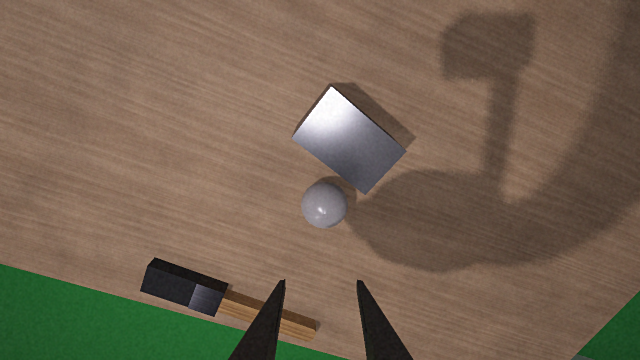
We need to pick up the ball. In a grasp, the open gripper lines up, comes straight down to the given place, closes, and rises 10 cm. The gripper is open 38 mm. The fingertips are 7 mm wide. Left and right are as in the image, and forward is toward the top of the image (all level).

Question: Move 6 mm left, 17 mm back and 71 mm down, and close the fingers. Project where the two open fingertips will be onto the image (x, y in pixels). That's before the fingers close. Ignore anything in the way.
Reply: (289, 237) and (338, 237)

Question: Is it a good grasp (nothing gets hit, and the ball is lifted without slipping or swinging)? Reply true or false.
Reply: false
